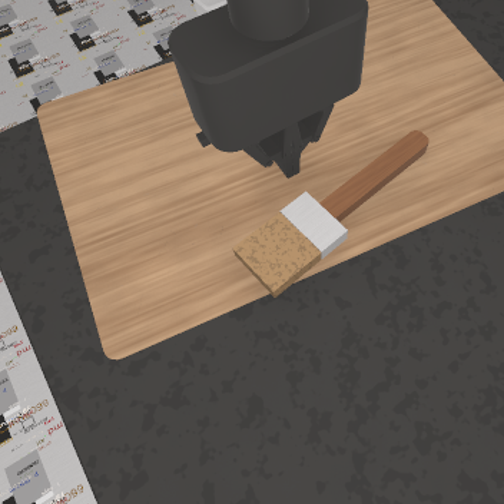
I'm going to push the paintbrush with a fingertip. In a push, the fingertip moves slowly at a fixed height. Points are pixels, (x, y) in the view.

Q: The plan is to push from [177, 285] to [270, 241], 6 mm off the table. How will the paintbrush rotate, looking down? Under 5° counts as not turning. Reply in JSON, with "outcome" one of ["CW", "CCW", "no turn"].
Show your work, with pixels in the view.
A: In the view, it goes mostly right.
The center of mass is at [326, 214].
The push's line passes through the center of mass.
Pushing right, through the center of mass, slides it with almost no turn.
Answer: {"outcome": "no turn"}
